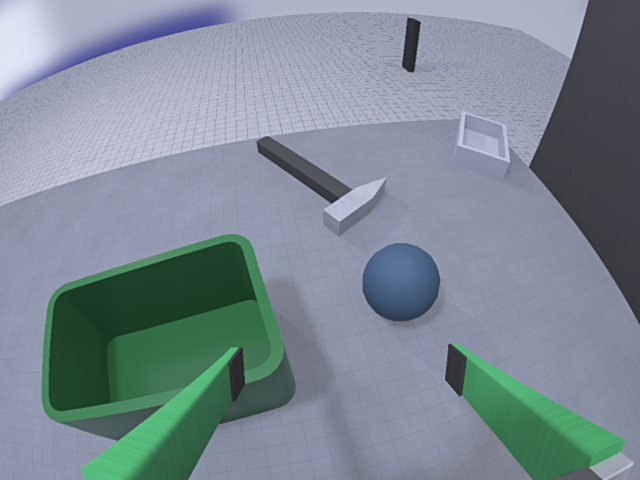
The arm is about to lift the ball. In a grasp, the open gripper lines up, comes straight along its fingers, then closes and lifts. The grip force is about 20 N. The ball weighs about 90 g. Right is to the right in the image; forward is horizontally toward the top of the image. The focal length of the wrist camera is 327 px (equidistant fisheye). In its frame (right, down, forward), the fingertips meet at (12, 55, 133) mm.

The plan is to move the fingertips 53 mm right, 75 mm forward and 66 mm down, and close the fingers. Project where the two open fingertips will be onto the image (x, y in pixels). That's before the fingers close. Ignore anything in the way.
(348, 293) and (464, 290)

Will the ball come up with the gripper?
No
